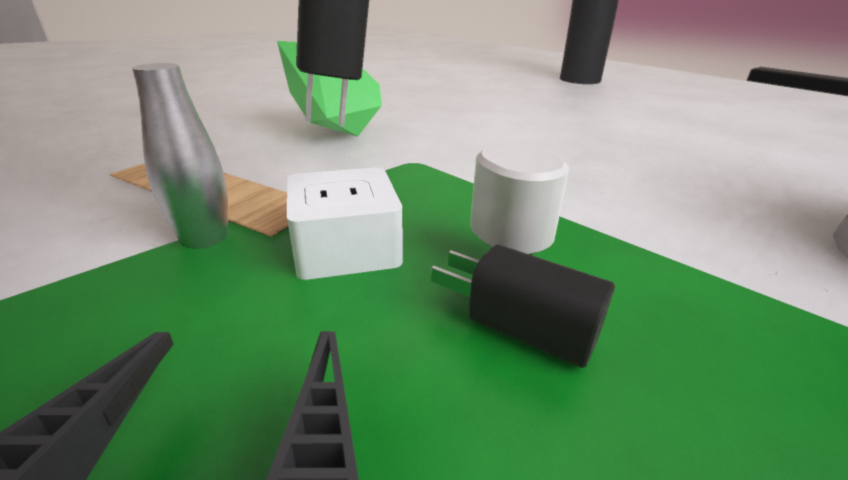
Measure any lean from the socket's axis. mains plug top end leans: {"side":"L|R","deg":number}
{"side":"R","deg":10}

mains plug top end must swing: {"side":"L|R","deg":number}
{"side":"L","deg":10}

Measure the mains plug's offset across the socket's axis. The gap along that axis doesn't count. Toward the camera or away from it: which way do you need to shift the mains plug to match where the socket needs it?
Away

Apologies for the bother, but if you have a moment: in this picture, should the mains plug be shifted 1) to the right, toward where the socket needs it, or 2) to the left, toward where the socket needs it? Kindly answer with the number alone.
1

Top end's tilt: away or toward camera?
away

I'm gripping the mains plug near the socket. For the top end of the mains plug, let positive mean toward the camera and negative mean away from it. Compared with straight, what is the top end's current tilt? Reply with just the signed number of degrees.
-5
